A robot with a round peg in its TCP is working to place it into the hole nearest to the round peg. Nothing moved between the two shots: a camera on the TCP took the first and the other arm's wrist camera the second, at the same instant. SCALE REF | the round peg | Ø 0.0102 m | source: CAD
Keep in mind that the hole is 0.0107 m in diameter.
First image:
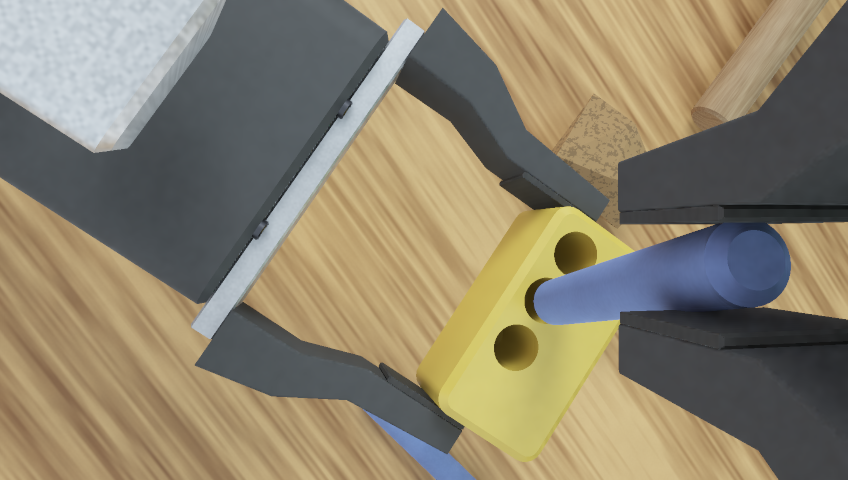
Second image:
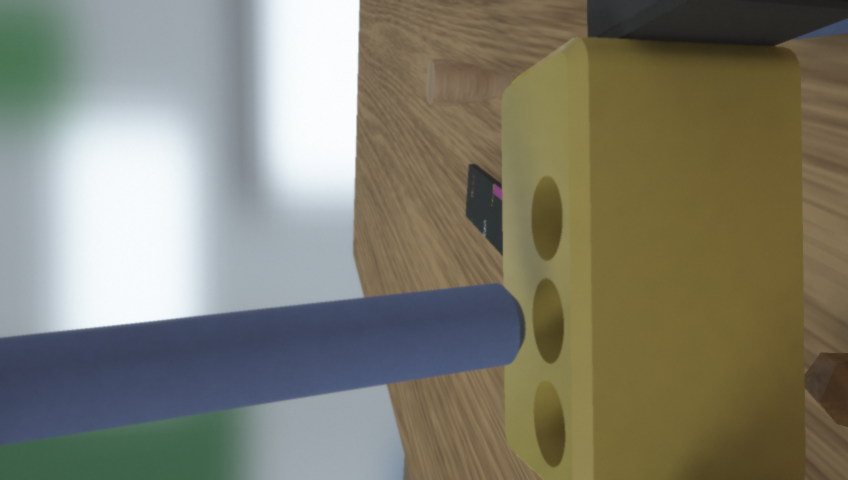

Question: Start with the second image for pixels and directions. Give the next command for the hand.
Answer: Swing the round peg's rear end 4.9 degrees up in the image and 9.4 degrees away from the camera, pivoting on its tip. Then guide it straight in.
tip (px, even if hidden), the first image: [554, 302]
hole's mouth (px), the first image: [546, 300]
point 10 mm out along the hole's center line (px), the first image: [563, 304]
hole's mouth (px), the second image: [547, 320]
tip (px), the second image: [512, 322]
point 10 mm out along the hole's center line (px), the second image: [470, 323]
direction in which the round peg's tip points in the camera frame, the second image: [0.93, -0.08, 0.36]
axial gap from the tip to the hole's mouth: 0.5 cm
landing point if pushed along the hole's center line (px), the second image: [547, 320]
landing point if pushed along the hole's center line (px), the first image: [546, 300]
